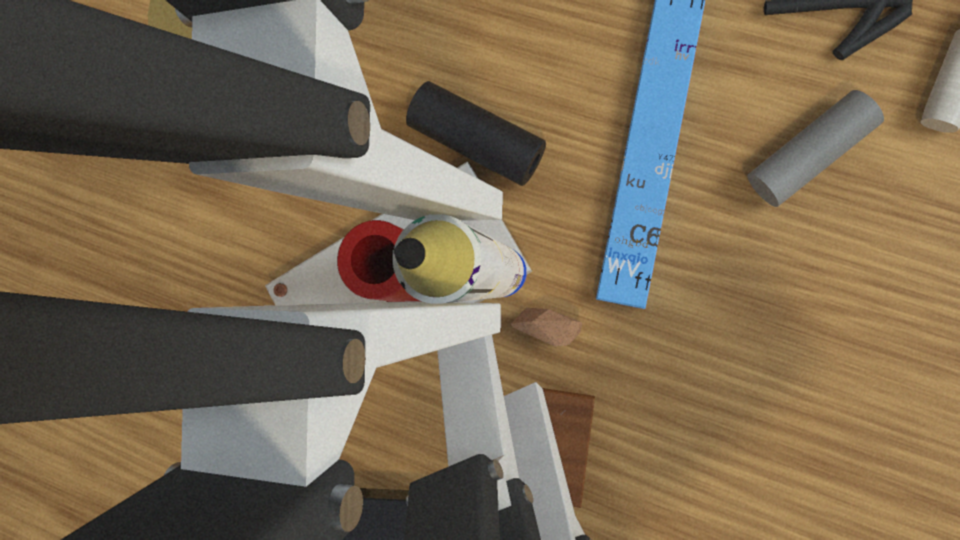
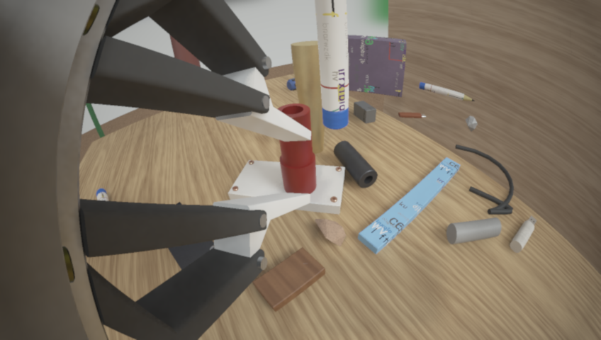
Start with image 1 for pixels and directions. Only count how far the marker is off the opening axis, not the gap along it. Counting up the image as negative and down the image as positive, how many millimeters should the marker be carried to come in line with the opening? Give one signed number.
-4.4 mm
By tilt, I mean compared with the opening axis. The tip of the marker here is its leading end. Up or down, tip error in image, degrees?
Up 2.7°
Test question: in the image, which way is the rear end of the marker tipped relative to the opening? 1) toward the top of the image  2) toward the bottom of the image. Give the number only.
2
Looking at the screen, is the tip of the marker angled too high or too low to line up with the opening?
Too high
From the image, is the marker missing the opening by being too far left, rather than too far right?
No
